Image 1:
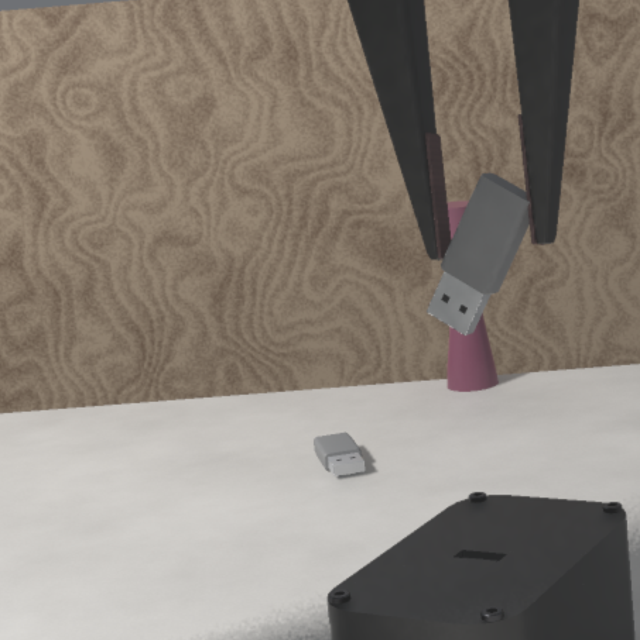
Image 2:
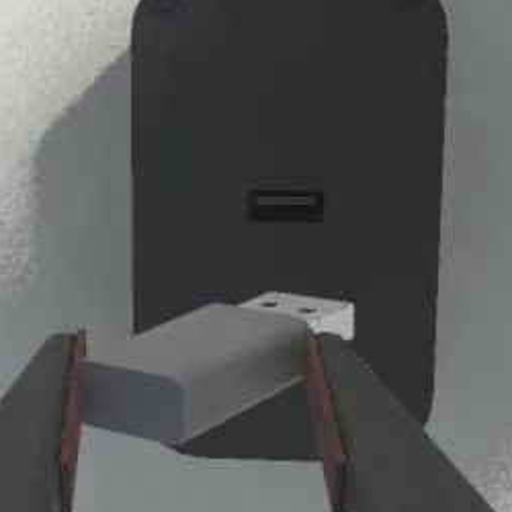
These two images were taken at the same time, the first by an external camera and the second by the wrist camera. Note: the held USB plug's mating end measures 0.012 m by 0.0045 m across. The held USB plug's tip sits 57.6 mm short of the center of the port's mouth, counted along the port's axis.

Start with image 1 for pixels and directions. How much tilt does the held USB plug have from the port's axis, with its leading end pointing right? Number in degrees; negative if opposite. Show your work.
Leading end at (449, 322)
30 mm back along its center line: (498, 215)
If it were straight, that would be at (438, 201)
The difference has a component of 58.2 px right
At about 4.17 px/mm, that's 58.2 / 4.17 = 14.0 mm
Its tail end leans asin(14.0 / 30) = 28° that way, so its leading end points left
Answer: -28

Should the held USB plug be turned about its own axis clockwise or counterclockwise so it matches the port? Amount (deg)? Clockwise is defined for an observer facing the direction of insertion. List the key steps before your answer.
Across its leading end, its midline runs from (429, 310) to (469, 334)
Matched to the port, that would run from (429, 310) to (469, 334)
So it's rolled about 0°
Answer: 0°

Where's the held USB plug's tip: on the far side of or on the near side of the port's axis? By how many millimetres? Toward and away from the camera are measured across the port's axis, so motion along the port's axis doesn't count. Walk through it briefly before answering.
Leading end at (449, 322), port at (480, 555)
Gap along the axis ≈ 57.6 mm
Pushed straight in, it lands at (470, 543)
Its miss has a component of 12.6 px to the far side
Scale that way ≈ 1.41 px/mm
Offset = 12.6 / 1.41 = 8.9 mm
Answer: far side, 8.9 mm

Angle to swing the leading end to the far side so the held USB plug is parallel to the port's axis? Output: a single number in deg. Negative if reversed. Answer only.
-10
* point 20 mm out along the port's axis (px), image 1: (472, 478)
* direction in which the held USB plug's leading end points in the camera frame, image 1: [-0.40, 0.86, 0.31]
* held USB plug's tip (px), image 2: (311, 314)
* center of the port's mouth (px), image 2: (285, 206)
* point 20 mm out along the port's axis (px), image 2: (278, 221)
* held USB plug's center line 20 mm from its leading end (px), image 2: (221, 357)
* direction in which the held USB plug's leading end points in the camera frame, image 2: [0.56, -0.27, 0.78]
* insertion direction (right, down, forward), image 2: [0.10, -0.22, 0.97]
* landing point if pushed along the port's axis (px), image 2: (322, 248)
